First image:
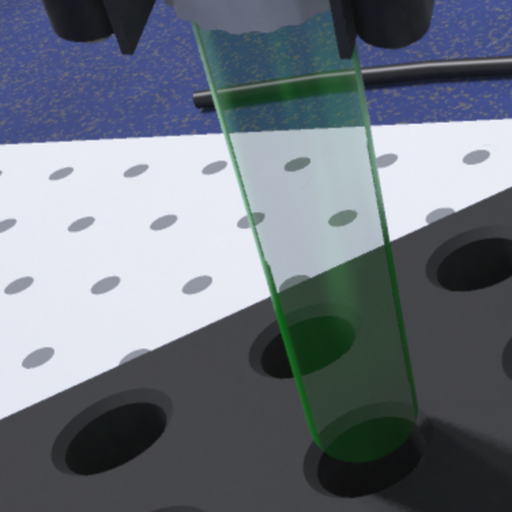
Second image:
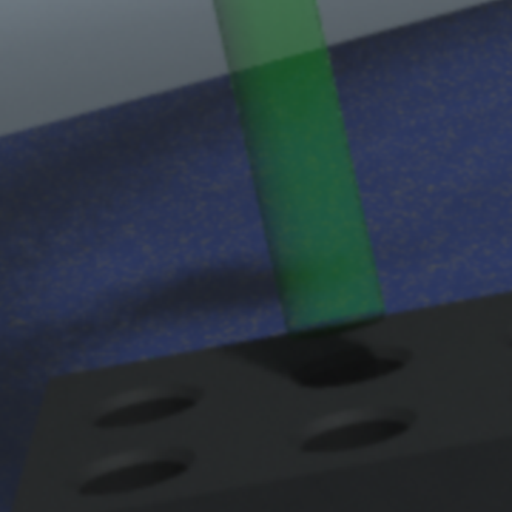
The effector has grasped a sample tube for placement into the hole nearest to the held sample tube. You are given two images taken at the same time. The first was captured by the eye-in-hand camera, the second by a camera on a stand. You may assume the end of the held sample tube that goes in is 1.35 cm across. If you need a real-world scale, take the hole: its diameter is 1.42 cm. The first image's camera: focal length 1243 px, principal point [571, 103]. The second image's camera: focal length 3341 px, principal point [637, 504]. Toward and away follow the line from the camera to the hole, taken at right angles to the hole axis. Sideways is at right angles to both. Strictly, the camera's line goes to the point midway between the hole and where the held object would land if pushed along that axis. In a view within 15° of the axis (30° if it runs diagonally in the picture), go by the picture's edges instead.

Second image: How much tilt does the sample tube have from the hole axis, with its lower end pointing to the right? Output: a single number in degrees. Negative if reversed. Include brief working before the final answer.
Lower end at [338, 329]
30 mm back along its center line: [289, 112]
If it were straight, that would be at [293, 113]
The difference has a component of 3.5 px to the left
At about 7.54 px/mm, that's 3.5 / 7.54 = 0.5 mm
Its top leans asin(0.5 / 30) = 1° that way, so its lower end points to the right
So: 1
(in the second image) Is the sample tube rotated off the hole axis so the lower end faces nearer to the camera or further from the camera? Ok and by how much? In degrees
nearer, 21°
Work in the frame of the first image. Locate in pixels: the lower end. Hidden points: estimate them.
[364, 417]
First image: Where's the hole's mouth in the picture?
[368, 447]
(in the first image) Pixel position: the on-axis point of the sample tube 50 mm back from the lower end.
[301, 141]
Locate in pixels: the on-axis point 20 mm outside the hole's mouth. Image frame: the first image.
[321, 323]
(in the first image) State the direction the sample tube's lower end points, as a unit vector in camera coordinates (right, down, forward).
[0.00, 0.71, 0.70]
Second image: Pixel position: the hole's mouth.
[351, 366]
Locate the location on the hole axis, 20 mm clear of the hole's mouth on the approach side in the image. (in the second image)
[322, 224]
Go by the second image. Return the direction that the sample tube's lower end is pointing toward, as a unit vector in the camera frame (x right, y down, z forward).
[0.22, 0.98, -0.02]
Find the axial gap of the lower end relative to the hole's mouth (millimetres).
5.2 mm
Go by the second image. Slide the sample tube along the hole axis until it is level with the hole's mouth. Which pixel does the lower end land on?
[345, 366]
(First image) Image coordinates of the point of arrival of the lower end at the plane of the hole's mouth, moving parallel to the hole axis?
[375, 447]
